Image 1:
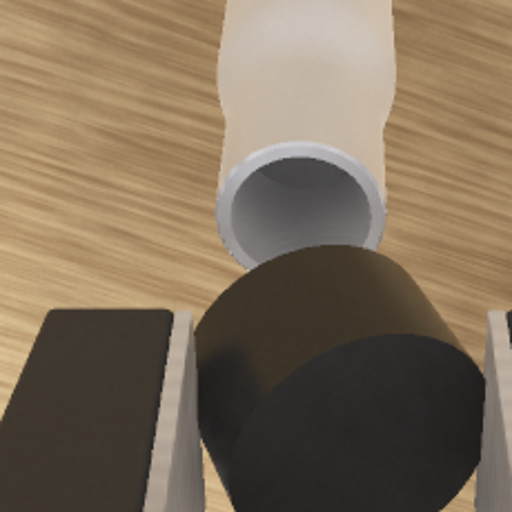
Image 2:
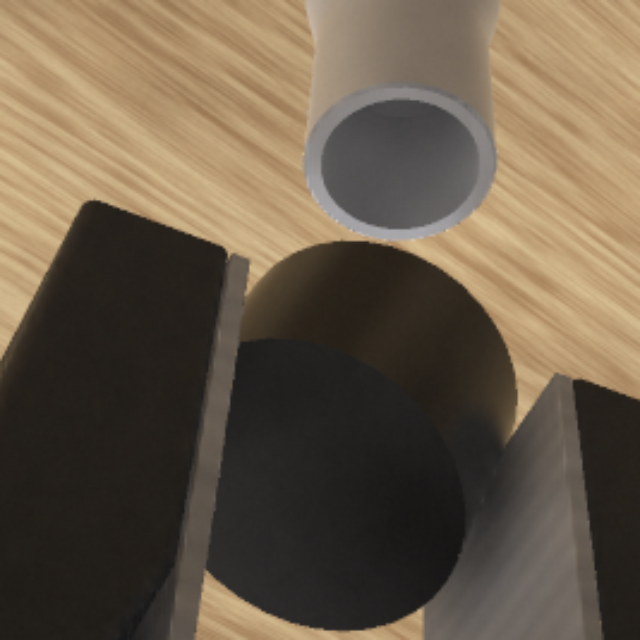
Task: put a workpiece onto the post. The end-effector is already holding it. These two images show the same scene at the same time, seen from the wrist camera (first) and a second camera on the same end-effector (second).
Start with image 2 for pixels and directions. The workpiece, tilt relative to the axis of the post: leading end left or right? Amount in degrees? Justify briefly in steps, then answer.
Leading end at [374, 373]
10 mm back along its center line: [318, 467]
If it were straight, that would be at [370, 493]
The difference has a component of 53.0 px left
At about 16.54 px/mm, that's 53.0 / 16.54 = 3.2 mm
Its rear end leans asin(3.2 / 10) = 19° that way, so its leading end points right
=> right, 19°
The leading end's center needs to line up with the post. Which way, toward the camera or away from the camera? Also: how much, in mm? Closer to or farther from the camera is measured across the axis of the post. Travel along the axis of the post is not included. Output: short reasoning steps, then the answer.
Image 2: leading end at [374, 373], post at [400, 165]
Image 1: leading end at [306, 354], post at [300, 218]
Let g be the gap along the axis, d the offset away from image 2's camera, and s the offset to the right in image 2
s ≈ -1.4 mm
In image 2 it looks 13.6 mm out along the axis: 0.6 g + 0.8 d + 0.01 s = 13.6
In image 1 it looks 10.3 mm out along the axis: 0.53 g - 0.75 d + 0.4 s = 10.3
Solving: g = 21.6 mm, d = 0.8 mm
=> toward, 0.8 mm
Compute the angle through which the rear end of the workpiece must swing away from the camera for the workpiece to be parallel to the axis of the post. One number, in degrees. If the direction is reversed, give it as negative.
9
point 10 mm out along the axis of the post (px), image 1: [298, 282]
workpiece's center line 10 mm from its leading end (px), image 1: [354, 434]
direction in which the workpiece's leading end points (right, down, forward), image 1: [-0.35, -0.53, 0.77]
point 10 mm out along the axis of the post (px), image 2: [399, 248]
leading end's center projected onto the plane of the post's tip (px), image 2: [382, 174]
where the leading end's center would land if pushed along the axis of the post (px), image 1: [311, 205]
